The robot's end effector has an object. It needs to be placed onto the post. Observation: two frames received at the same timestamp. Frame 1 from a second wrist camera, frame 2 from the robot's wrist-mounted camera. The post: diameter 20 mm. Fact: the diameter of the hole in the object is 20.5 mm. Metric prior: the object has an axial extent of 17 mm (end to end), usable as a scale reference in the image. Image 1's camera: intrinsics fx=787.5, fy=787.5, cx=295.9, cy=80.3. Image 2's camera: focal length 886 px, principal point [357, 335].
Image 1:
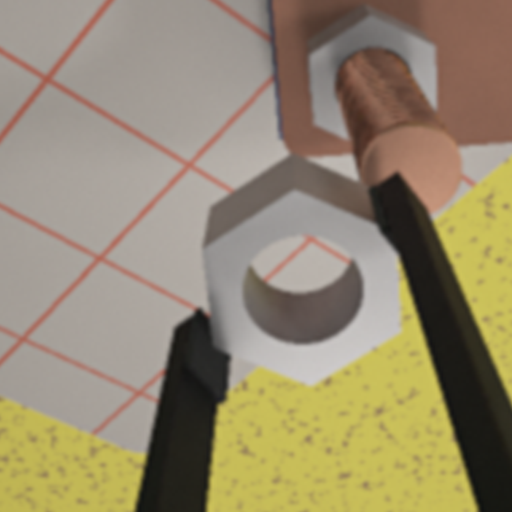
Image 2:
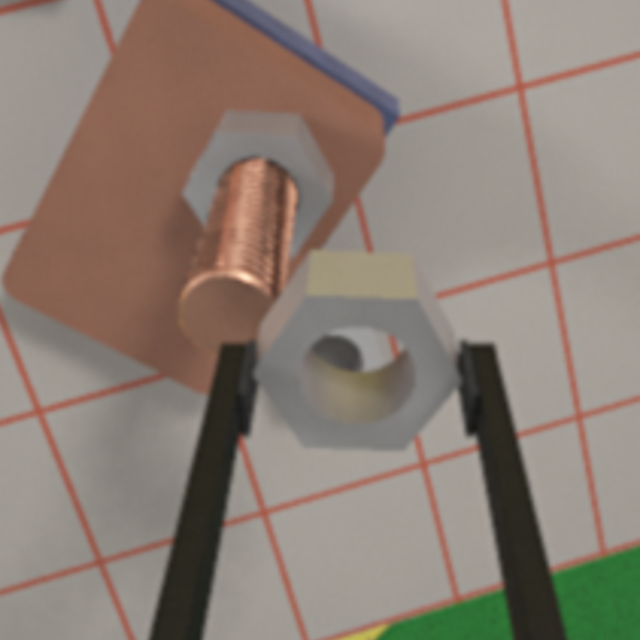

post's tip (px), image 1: [411, 172]
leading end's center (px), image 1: [300, 243]
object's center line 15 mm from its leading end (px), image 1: [302, 285]
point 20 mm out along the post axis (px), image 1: [432, 220]
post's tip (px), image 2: [228, 317]
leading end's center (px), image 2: [357, 327]
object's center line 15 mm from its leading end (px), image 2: [357, 371]
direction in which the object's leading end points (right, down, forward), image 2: [0.00, -0.52, 0.85]
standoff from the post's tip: 1.1 mm
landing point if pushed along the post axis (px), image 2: [357, 324]
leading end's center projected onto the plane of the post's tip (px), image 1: [300, 241]
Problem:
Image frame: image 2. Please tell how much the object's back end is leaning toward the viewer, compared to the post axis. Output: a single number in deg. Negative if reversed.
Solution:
0.0
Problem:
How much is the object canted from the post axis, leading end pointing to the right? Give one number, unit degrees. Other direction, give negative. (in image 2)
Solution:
0.0
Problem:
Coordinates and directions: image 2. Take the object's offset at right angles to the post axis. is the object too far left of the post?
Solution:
no
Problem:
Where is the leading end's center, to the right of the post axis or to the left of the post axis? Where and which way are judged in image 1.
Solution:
left
